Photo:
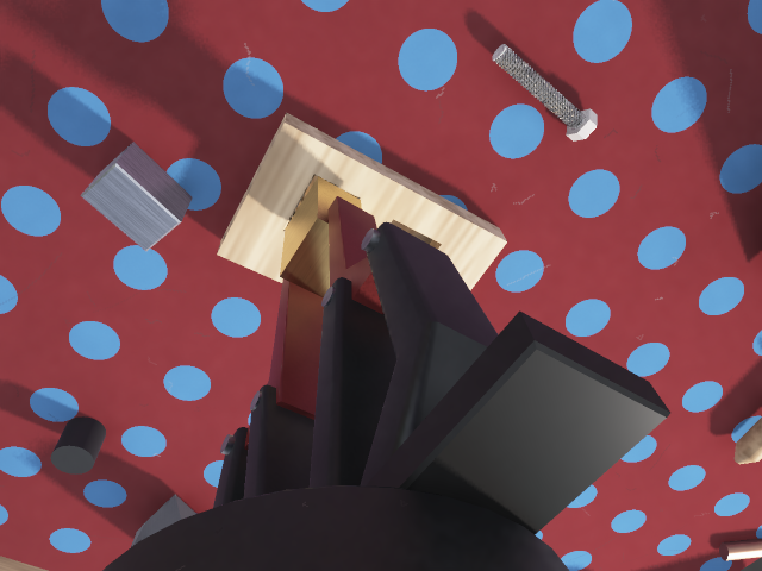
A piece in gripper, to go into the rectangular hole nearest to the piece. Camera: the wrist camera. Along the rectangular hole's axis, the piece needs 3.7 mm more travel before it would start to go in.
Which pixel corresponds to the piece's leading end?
[322, 214]

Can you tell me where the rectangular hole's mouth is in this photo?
[321, 214]

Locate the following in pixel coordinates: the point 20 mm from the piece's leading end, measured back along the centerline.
[322, 243]

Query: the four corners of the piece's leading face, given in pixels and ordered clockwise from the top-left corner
[318, 175], [360, 199], [326, 250], [285, 229]

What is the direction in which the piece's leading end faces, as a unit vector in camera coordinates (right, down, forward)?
[-0.08, -0.52, 0.85]

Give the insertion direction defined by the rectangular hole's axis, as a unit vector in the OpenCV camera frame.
[-0.08, -0.52, 0.85]

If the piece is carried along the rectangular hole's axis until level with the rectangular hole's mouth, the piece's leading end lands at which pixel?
[322, 209]

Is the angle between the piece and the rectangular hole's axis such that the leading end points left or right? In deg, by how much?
0 degrees

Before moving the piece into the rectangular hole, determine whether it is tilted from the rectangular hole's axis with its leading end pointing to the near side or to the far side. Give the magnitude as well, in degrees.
0 degrees

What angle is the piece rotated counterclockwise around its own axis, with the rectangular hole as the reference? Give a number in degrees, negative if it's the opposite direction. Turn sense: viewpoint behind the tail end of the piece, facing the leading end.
-2

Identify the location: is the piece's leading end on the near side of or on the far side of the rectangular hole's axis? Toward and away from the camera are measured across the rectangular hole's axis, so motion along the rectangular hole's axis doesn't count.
Near side
